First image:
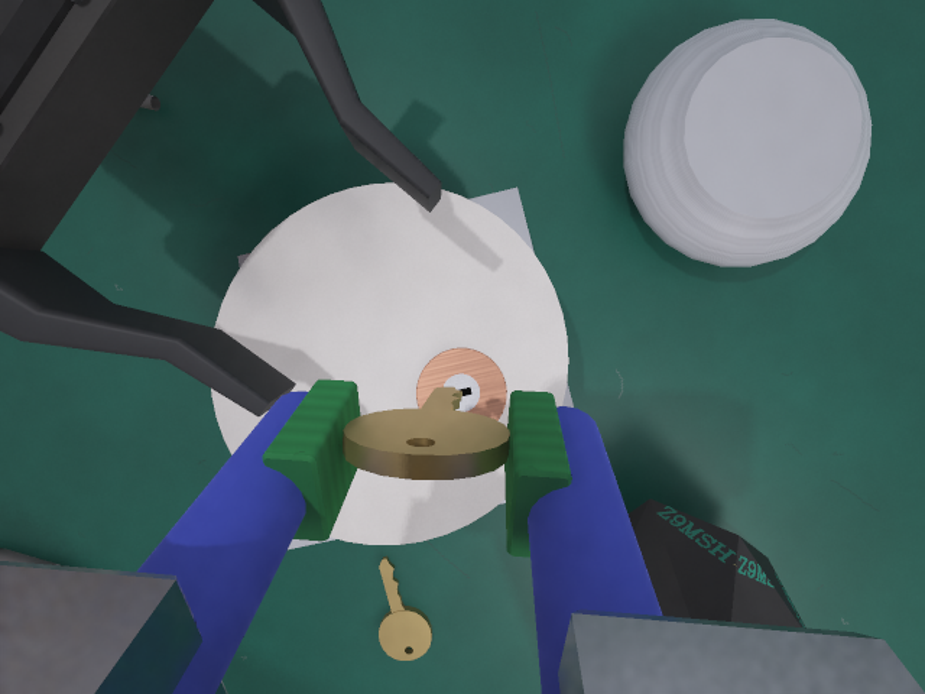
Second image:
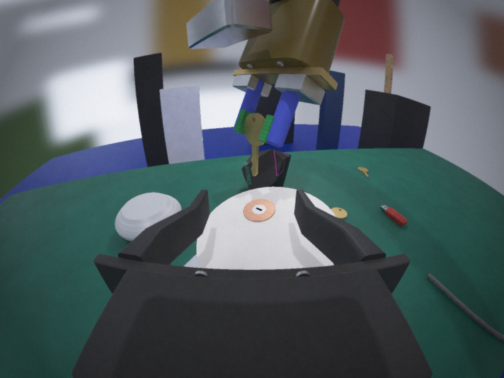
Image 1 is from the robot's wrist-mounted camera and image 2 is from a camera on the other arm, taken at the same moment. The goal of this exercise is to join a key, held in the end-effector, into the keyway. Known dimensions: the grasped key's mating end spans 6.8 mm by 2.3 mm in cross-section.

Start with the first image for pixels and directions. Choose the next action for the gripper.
Tilt the key's tail end 12° toward the top of the picture, pivoting on its leading end. Twist it 16° anticlockwise, as seen from its tail end. Then push it straight in.
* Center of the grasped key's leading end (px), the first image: (449, 391)
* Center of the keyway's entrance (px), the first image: (461, 392)
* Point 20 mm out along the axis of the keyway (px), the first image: (456, 392)
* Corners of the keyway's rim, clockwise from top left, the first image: (450, 391), (470, 386), (472, 394), (451, 398)
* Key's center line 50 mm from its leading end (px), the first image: (415, 464)
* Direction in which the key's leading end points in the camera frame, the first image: [0.06, -0.08, 0.99]
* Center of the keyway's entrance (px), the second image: (259, 209)
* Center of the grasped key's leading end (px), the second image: (254, 175)
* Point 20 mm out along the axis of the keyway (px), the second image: (256, 192)
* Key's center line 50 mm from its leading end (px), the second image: (255, 114)
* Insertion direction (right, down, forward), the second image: [0.13, 0.78, 0.61]
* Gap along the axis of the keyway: 0.0386 m
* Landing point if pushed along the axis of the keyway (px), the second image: (259, 209)
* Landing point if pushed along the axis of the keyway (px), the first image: (461, 393)
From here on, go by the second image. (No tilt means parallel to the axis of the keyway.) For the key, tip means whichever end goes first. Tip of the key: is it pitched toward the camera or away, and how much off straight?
Toward, 7°
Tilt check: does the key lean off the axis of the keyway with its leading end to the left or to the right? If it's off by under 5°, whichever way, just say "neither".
Left
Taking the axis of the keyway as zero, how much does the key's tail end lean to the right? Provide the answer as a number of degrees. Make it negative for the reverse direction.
9
